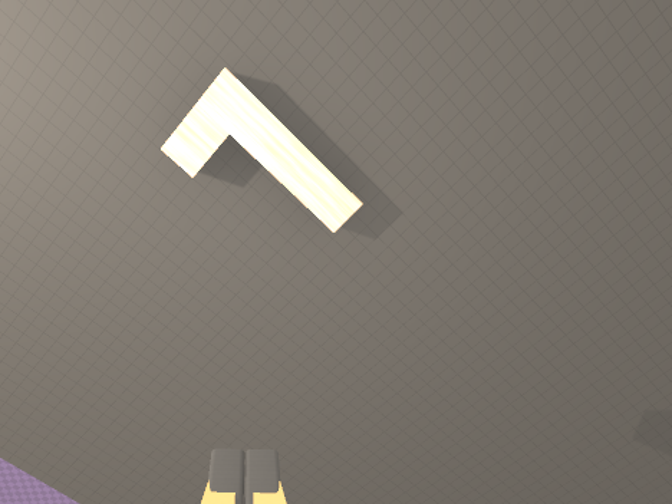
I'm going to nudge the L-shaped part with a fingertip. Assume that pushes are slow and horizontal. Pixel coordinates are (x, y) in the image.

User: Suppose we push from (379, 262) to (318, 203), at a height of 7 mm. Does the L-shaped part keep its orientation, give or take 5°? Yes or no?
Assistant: Yes
